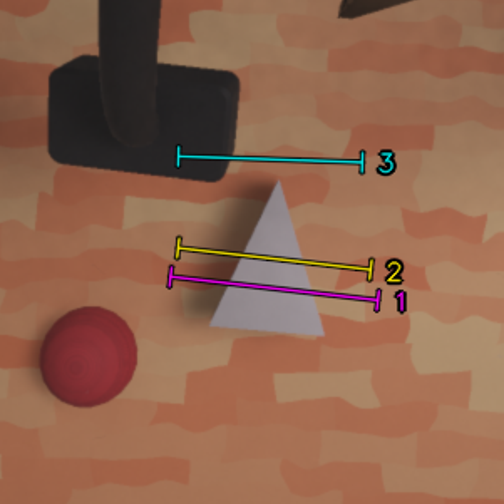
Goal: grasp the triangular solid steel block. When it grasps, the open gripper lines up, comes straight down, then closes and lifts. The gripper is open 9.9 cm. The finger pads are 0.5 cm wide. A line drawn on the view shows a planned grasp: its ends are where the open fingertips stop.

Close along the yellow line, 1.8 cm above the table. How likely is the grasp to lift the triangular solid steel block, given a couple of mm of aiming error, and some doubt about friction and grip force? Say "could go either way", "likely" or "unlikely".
likely
